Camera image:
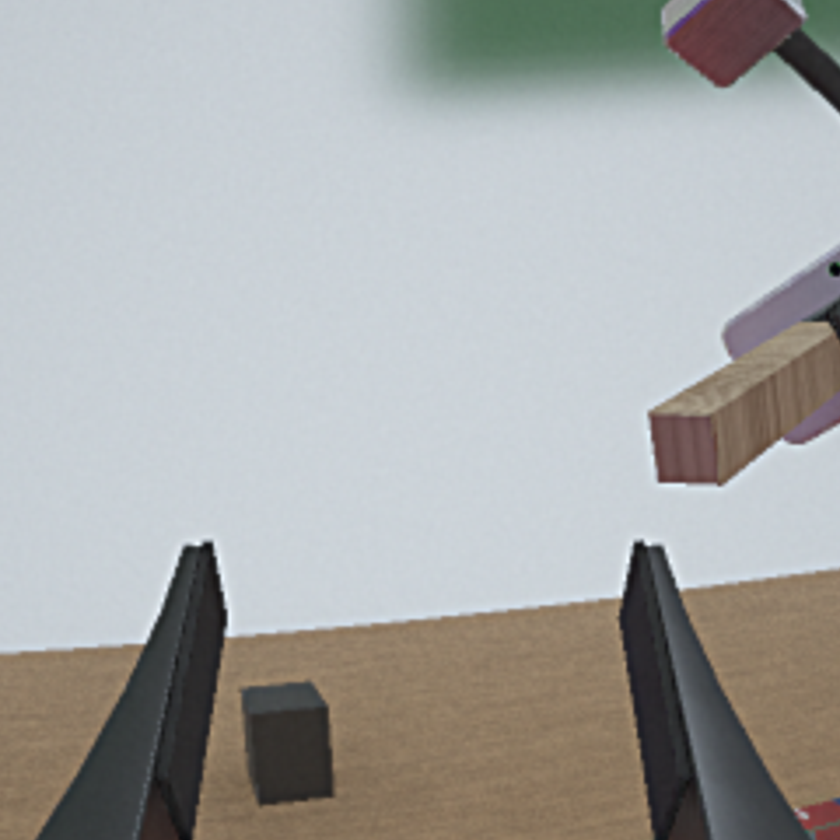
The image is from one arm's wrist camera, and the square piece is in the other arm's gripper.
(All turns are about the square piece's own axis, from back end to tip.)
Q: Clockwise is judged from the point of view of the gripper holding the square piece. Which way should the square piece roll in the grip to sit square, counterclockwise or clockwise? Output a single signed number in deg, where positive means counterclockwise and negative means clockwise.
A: -28
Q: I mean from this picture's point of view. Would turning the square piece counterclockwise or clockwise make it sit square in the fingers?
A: Counterclockwise
